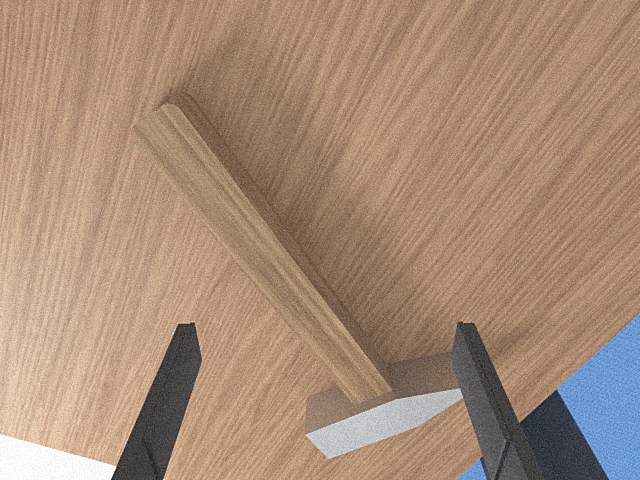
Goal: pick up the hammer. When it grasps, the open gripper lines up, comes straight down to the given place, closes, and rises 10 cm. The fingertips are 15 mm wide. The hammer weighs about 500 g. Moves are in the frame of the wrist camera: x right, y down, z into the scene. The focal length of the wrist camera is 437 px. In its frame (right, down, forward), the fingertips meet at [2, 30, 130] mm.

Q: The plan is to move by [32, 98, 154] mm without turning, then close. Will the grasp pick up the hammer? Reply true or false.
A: false

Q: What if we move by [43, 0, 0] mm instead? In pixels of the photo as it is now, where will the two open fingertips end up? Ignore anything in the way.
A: [340, 340] and [596, 340]

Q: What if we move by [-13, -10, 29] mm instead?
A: [185, 295] and [393, 295]
